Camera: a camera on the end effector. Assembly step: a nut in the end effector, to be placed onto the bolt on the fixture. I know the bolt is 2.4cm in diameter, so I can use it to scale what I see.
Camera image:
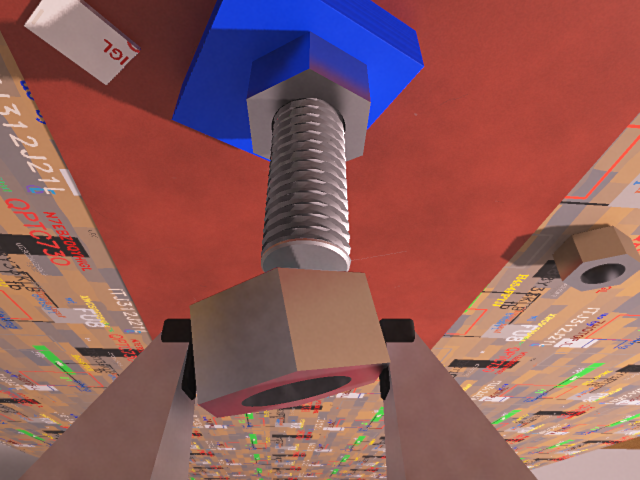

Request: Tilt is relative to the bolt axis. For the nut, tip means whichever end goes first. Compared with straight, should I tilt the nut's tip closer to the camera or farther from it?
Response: Farther from the camera.
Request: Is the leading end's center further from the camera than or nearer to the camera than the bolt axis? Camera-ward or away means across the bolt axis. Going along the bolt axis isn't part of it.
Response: nearer
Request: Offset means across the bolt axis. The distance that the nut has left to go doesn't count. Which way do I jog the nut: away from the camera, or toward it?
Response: away
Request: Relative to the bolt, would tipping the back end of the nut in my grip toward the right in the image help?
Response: No
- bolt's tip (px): (305, 268)
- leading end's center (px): (281, 305)
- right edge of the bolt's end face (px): (347, 269)
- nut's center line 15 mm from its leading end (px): (292, 367)
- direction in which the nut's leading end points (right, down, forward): [-0.21, -0.86, 0.45]
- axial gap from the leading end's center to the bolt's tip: 11.5 mm
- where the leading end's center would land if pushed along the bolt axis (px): (283, 264)
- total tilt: 15°
